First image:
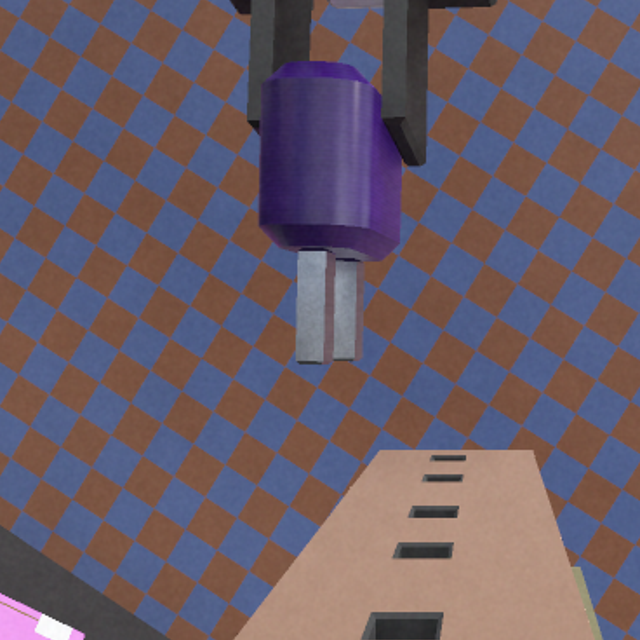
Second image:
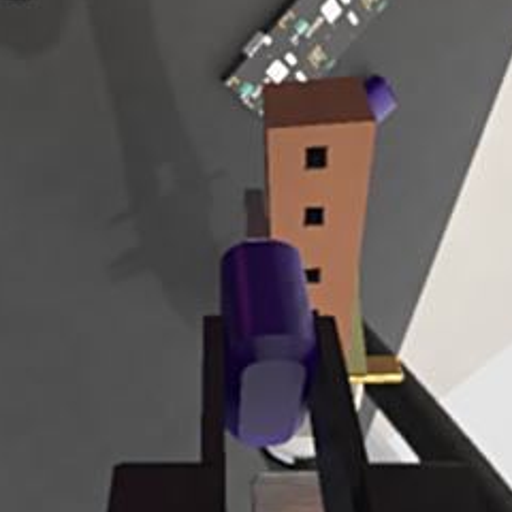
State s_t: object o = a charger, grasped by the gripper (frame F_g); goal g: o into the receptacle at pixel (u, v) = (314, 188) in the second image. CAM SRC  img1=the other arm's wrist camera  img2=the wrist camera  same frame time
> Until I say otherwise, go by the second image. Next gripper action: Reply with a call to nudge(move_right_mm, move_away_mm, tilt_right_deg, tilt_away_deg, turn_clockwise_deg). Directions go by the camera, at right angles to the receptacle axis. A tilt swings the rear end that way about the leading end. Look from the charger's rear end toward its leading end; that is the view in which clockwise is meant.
nudge(17.2, 5.4, -1, 1, -5)

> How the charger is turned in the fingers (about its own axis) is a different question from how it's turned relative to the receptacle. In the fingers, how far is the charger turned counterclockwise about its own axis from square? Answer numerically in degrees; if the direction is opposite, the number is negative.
0

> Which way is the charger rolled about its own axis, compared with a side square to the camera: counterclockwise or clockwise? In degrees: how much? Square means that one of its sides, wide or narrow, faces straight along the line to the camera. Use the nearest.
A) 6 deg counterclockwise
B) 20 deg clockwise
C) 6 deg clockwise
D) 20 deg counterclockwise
C
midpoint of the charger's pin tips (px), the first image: [331, 362]
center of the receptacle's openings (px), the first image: [445, 467]
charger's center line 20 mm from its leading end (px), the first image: [334, 231]
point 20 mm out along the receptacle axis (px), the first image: [445, 333]
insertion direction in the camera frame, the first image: [0.00, 1.00, 0.02]
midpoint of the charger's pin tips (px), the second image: [250, 229]
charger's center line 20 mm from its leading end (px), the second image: [258, 302]
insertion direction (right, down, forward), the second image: [-0.01, -0.64, 0.77]
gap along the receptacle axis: 15.5 mm
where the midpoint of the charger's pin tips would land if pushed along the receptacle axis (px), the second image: [247, 182]
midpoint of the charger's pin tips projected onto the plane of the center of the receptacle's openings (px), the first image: [331, 464]

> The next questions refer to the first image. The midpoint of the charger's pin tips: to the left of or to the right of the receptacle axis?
left
